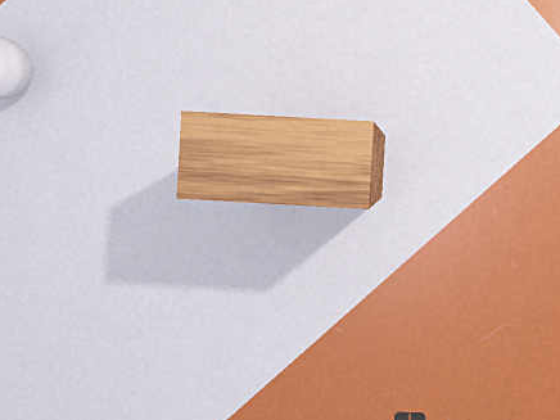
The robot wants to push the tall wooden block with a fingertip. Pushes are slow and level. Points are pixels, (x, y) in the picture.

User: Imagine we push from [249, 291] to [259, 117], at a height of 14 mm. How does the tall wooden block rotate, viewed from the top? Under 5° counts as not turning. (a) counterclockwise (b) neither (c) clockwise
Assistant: c
